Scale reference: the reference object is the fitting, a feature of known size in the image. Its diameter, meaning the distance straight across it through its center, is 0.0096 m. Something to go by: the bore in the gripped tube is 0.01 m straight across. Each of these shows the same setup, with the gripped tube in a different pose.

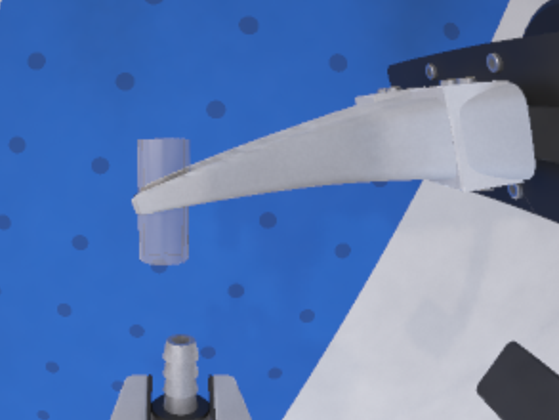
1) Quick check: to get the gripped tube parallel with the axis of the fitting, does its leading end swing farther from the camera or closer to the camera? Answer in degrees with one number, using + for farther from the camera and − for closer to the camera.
0
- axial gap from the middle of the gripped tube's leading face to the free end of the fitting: 20.0 mm

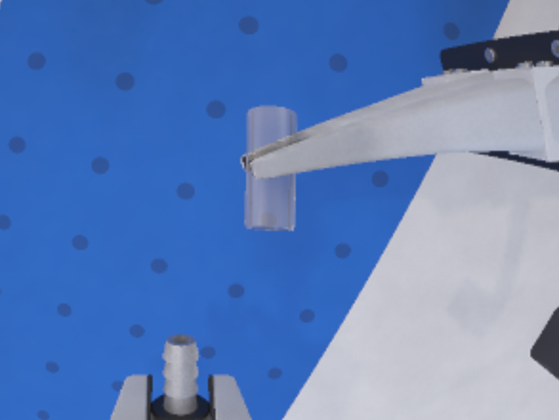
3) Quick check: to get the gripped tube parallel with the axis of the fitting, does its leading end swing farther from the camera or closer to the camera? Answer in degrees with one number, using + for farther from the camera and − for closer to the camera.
+16
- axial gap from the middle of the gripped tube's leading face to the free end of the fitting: 28.8 mm

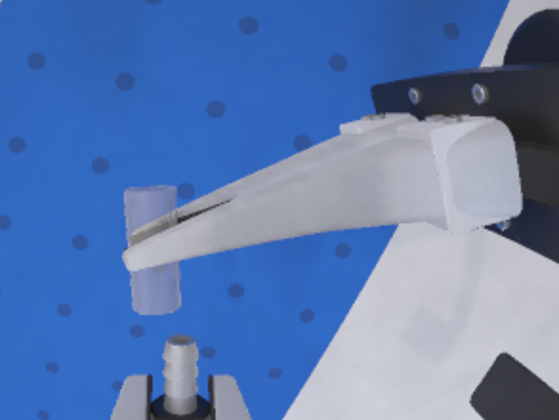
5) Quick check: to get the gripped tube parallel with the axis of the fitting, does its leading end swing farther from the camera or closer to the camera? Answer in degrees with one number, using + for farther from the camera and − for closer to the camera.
0
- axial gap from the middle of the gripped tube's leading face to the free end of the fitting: 7.9 mm

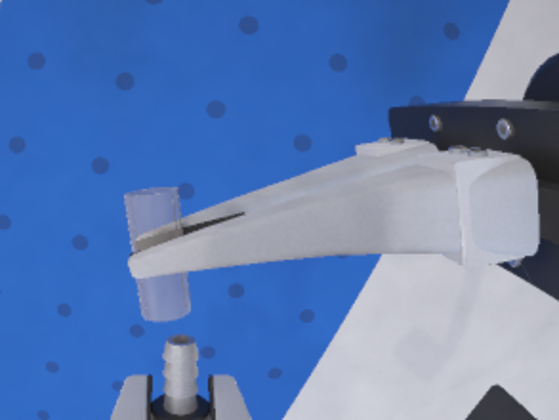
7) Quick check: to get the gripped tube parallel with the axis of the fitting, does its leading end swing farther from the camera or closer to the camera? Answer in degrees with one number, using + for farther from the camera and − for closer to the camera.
0
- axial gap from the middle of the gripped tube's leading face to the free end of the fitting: 7.9 mm

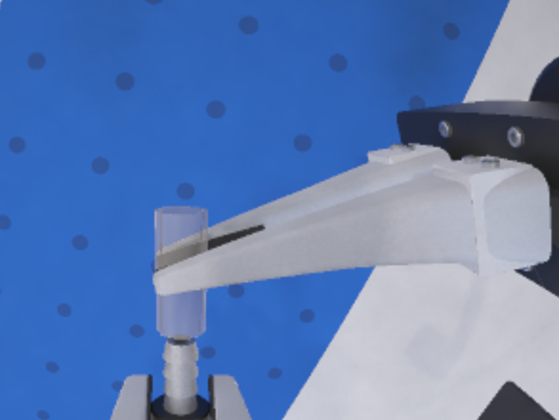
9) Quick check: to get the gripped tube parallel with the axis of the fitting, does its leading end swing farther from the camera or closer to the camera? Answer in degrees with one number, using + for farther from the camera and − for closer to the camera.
0
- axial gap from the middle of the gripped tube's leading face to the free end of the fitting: 3.0 mm

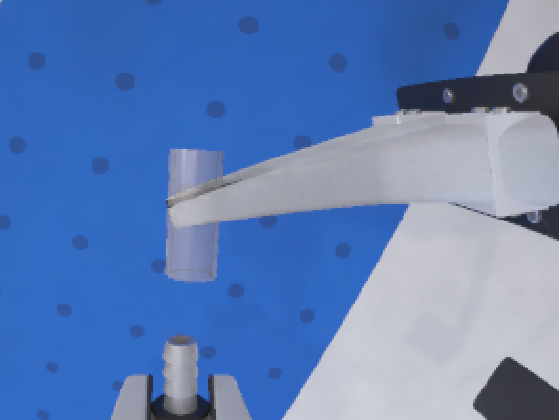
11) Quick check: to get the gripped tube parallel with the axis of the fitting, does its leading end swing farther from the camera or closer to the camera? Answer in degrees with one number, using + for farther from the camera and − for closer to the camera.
+2
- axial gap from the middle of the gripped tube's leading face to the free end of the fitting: 17.5 mm

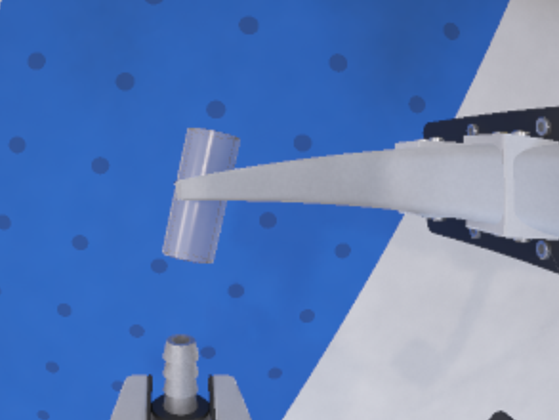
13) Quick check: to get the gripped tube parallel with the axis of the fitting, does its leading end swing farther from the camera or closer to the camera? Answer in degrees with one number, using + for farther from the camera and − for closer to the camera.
+6
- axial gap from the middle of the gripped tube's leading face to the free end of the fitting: 22.2 mm

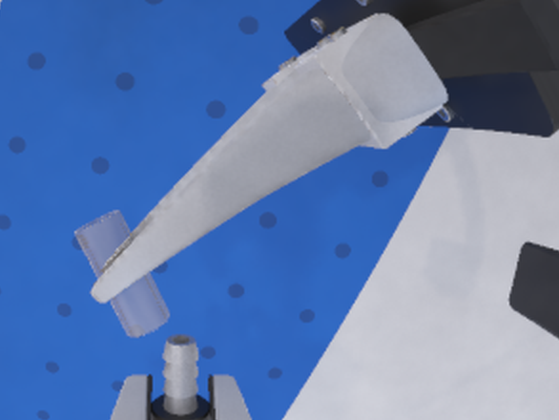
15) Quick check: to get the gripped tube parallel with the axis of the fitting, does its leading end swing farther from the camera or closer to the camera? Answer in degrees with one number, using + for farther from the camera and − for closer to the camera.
+1
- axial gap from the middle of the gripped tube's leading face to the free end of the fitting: 2.6 mm
